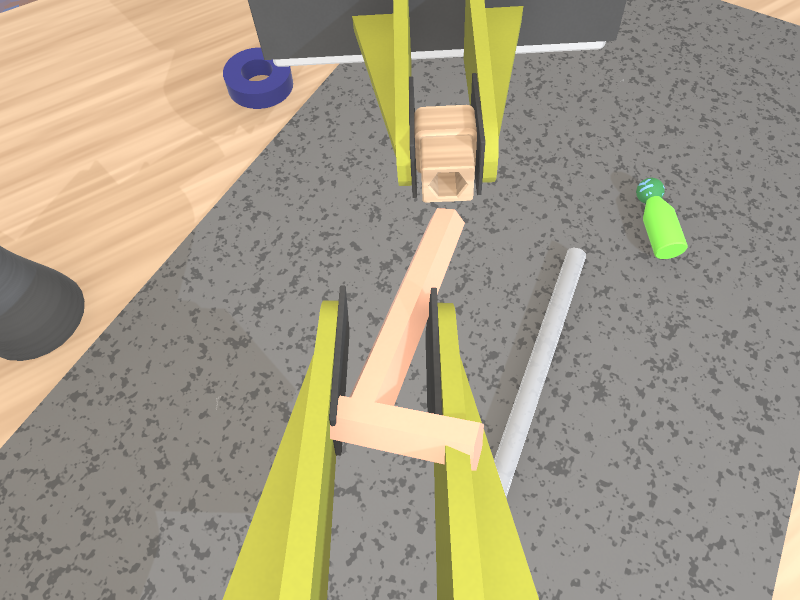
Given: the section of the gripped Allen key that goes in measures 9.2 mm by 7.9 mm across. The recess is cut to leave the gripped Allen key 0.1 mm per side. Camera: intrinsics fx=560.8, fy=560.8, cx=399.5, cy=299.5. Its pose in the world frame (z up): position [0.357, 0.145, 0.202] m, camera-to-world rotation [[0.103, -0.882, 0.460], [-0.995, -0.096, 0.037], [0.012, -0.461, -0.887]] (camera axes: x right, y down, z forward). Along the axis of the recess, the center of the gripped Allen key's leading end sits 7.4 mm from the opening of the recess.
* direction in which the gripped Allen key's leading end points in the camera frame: [0.31, -0.69, 0.65]
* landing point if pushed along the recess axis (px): (446, 199)
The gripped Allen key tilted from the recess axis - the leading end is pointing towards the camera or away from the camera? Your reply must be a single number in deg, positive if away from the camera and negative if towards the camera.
9.7
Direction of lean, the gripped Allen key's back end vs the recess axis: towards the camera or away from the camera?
towards
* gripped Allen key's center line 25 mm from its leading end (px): (419, 286)
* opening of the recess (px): (447, 185)
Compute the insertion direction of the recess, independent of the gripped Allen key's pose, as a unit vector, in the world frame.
[0.99, 0.10, -0.14]
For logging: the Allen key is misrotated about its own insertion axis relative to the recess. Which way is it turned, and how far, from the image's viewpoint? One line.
counterclockwise 6.3 degrees
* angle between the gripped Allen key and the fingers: 19.3 deg
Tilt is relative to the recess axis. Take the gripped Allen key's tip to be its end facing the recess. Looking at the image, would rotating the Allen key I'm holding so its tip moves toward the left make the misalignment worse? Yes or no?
No
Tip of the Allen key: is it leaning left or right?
Right.
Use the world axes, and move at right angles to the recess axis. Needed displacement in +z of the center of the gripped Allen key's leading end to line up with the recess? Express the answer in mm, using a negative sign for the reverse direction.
5
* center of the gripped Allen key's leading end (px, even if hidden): (447, 220)
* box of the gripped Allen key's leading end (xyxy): [433, 208, 462, 231]
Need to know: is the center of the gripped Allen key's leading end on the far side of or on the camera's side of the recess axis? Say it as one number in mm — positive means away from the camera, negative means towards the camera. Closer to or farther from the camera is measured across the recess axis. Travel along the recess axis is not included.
5
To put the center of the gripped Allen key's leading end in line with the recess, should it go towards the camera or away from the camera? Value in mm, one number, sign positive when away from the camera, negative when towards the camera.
-5
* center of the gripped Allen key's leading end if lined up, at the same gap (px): (449, 206)
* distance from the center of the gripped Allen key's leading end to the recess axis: 5 mm
